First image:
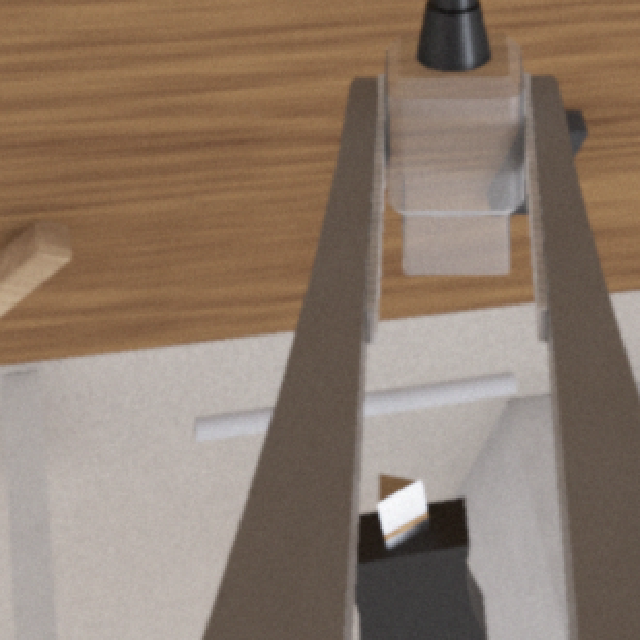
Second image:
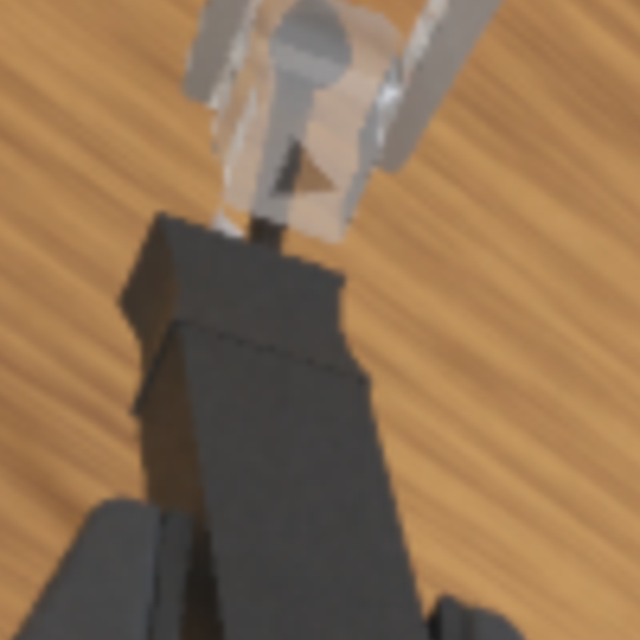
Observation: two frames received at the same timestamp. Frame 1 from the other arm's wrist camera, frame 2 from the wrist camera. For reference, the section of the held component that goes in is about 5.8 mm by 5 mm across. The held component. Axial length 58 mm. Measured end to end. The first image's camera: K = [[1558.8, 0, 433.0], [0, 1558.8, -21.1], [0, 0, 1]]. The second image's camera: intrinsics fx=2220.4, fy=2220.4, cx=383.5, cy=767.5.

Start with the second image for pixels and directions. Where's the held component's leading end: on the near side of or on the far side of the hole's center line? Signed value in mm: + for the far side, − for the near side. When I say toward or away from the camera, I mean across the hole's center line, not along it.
-8.6
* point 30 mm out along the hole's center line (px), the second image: (284, 362)
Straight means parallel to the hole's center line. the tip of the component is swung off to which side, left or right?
left
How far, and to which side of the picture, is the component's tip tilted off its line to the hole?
9° to the left
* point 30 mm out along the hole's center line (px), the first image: (458, 459)
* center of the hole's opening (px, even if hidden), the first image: (456, 247)
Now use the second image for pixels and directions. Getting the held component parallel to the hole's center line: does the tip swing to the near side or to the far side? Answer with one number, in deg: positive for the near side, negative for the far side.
1
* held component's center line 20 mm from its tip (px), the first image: (420, 622)
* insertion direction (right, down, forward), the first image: [-0.02, -0.92, -0.40]
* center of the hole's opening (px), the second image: (300, 175)
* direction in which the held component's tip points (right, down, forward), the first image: [-0.16, -0.93, -0.34]
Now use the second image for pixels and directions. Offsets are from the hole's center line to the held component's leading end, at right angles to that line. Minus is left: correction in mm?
5.7 mm
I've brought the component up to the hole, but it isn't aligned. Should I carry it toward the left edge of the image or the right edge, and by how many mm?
The right edge, 5.7 mm
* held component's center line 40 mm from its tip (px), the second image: (281, 563)
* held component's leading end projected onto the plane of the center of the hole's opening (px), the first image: (385, 283)
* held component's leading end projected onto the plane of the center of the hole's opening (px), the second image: (245, 77)
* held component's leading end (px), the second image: (224, 245)
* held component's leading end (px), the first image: (392, 485)
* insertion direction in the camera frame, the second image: [0.01, -0.69, 0.72]
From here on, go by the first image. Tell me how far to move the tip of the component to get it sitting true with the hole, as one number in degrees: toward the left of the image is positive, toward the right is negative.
-8°
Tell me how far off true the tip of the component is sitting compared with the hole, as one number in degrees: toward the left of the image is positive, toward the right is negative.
8°
